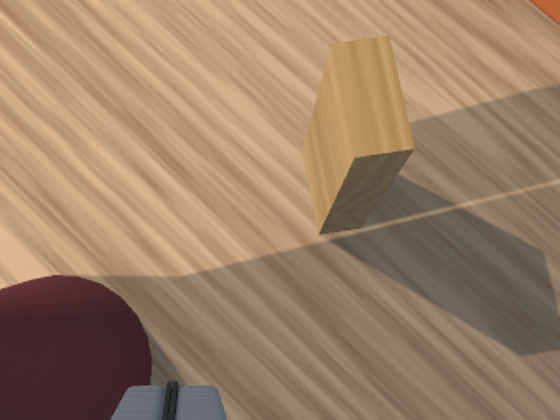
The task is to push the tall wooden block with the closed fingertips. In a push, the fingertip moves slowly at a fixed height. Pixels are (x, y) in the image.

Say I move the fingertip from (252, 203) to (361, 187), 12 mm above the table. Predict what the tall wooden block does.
It slides, and turns counterclockwise by about 65° (seen from above).

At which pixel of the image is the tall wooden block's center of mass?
(348, 150)

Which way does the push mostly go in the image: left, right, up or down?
right
